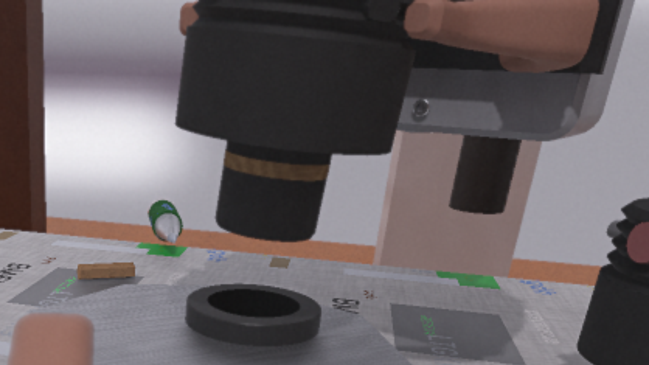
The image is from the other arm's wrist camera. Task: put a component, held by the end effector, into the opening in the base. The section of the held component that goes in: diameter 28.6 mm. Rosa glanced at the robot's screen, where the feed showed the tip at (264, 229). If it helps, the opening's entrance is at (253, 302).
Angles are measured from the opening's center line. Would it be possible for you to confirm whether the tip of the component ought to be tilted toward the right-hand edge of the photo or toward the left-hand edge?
It ought to be tilted toward the right-hand edge.
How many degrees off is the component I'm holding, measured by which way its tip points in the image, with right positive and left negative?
-4°
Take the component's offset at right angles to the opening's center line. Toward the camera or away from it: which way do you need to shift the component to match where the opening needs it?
Away
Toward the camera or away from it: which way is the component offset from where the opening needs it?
Toward
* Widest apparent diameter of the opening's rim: 93 px
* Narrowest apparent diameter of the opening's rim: 27 px
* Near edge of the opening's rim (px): (251, 317)
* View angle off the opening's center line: 73°
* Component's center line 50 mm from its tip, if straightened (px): (284, 35)
